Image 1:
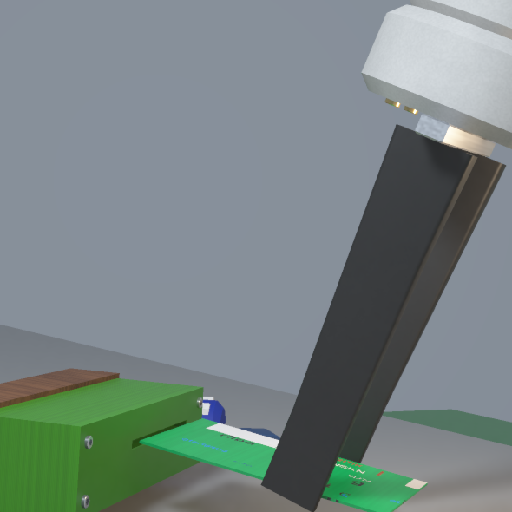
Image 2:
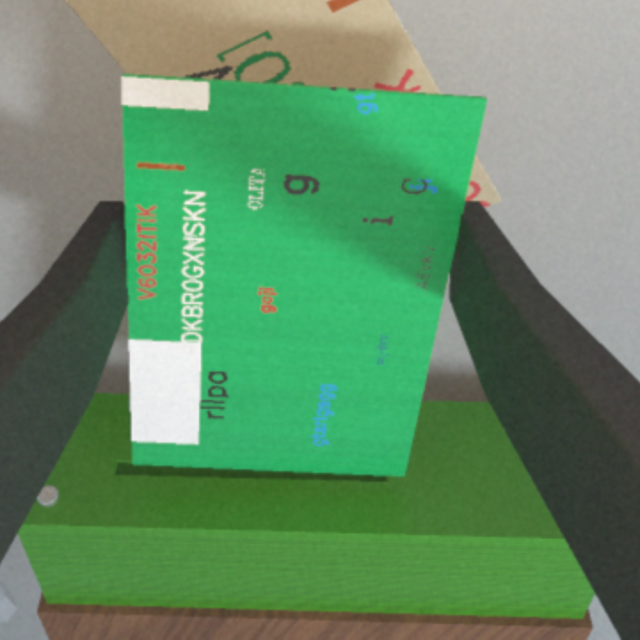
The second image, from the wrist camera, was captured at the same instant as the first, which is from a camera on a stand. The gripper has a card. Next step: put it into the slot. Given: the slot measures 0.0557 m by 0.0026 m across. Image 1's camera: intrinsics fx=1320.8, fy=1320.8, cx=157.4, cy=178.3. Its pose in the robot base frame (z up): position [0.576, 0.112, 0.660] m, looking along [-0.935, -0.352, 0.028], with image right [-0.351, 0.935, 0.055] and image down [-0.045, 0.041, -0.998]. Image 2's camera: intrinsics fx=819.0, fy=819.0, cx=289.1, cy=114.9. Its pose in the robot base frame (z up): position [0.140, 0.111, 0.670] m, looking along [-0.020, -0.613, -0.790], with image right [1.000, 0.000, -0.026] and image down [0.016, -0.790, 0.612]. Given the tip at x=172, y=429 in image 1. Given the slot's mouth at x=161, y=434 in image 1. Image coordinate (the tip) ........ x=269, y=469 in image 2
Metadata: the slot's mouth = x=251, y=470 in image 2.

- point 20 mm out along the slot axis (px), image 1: x=214, y=440
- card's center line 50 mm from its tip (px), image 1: x=304, y=468
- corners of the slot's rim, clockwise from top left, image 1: x=132, y=441, x=187, y=420, x=186, y=427, x=132, y=449
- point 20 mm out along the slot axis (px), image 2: x=248, y=415
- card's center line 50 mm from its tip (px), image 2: x=288, y=274
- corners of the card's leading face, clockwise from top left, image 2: x=140, y=461, x=397, y=472, x=397, y=476, x=139, y=465
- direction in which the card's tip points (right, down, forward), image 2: [-0.07, 0.87, 0.49]
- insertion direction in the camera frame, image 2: [0.00, 0.79, 0.61]
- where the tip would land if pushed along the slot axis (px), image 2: x=269, y=483
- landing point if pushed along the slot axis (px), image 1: x=157, y=428
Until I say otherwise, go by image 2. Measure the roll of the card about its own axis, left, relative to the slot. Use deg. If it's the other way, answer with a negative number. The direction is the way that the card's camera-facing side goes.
-1.5
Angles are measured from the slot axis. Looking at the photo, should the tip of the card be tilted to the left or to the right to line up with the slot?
To the right.
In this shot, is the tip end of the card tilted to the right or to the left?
It's tilted to the left.
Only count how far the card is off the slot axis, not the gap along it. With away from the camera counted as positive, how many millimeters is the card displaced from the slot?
-3.0 mm
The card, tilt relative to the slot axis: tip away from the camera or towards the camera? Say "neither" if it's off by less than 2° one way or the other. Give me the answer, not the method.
towards
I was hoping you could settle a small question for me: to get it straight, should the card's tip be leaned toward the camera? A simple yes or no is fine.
No
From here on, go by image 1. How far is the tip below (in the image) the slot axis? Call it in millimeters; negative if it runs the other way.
-1.9
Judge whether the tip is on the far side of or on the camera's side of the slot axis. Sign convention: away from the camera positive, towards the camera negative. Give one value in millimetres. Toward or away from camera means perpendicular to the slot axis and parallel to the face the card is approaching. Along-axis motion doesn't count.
-4.4
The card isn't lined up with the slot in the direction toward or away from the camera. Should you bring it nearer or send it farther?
Farther
